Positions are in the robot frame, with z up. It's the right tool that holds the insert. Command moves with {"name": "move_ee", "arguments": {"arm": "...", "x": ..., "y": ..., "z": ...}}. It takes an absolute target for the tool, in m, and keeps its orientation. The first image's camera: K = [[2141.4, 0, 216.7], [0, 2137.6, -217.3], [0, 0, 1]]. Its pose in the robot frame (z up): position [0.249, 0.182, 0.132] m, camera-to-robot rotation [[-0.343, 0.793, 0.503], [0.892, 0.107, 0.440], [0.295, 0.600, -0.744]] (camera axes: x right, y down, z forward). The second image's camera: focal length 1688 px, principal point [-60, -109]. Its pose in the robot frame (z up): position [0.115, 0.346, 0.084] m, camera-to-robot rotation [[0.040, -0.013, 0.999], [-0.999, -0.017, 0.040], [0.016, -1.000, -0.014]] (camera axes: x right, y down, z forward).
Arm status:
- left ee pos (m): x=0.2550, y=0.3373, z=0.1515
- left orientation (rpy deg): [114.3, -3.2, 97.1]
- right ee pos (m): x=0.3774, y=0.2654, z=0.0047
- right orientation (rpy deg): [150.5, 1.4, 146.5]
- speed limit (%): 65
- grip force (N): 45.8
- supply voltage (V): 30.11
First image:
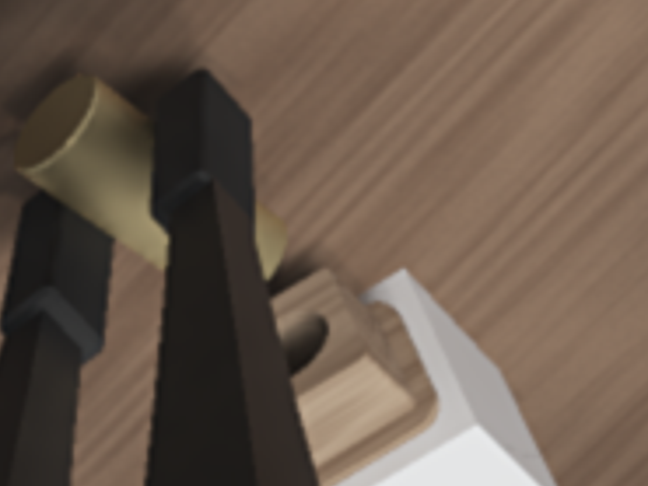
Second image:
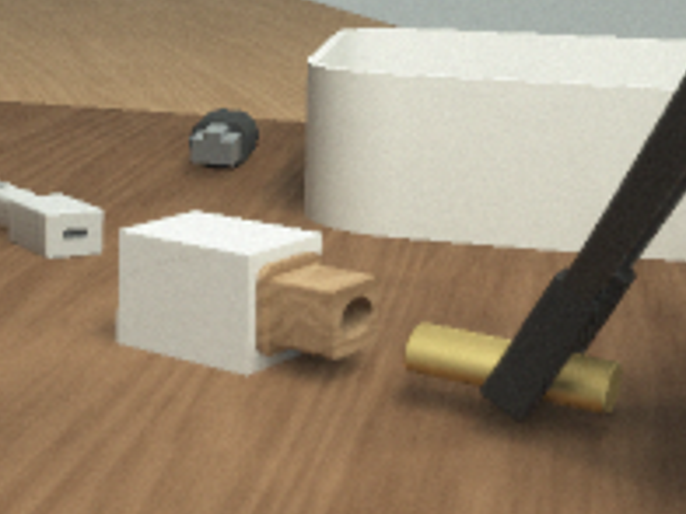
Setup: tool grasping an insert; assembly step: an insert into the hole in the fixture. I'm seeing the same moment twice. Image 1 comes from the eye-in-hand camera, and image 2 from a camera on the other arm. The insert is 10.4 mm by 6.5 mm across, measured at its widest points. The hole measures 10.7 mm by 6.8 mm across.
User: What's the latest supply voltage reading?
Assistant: 30.11 V
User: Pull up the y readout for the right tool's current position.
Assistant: 0.2654 m
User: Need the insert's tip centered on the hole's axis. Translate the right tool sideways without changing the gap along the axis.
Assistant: {"name": "move_ee", "arguments": {"arm": "right", "x": 0.3800, "y": 0.2632, "z": 0.0065}}
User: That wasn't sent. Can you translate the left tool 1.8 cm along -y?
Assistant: {"name": "move_ee", "arguments": {"arm": "left", "x": 0.2550, "y": 0.3193, "z": 0.1515}}
